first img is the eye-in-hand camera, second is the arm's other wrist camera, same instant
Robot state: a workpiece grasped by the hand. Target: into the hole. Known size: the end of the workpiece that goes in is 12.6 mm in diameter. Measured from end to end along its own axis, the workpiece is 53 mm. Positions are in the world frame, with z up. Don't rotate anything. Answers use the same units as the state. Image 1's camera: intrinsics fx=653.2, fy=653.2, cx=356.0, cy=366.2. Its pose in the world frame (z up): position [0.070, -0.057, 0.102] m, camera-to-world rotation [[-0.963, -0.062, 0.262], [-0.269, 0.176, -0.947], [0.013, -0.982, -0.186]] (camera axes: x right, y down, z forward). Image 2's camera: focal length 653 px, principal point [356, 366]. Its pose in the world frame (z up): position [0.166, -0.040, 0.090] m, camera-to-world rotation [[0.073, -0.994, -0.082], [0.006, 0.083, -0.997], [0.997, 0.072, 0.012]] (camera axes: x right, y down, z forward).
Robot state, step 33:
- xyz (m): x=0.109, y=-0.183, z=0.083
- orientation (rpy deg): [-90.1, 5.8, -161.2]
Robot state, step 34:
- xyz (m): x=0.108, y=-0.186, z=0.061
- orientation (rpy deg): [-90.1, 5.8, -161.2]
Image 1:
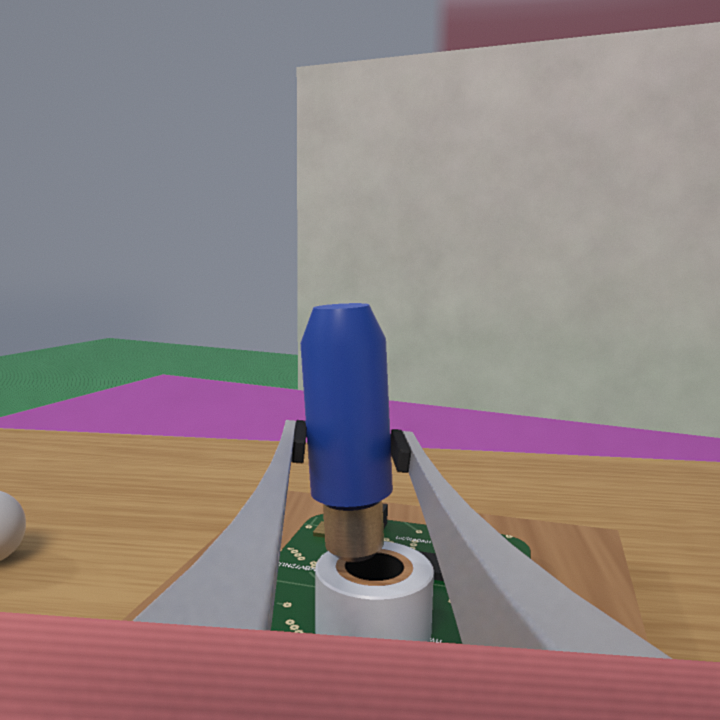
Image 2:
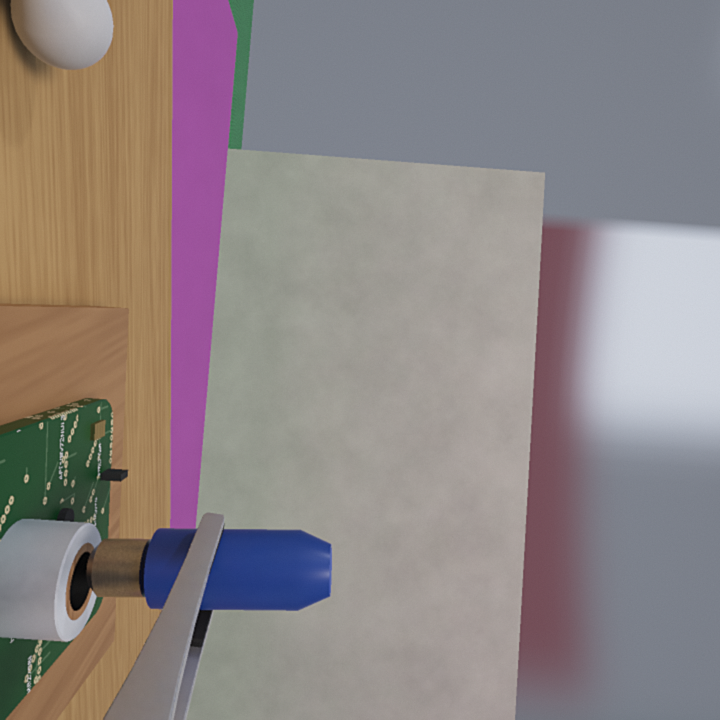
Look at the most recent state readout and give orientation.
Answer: [-90.1, 5.8, -161.2]
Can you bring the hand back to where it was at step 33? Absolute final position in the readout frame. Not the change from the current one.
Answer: x=0.109, y=-0.183, z=0.083
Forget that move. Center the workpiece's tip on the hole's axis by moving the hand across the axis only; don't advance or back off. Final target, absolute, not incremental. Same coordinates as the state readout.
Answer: x=0.104, y=-0.187, z=0.061
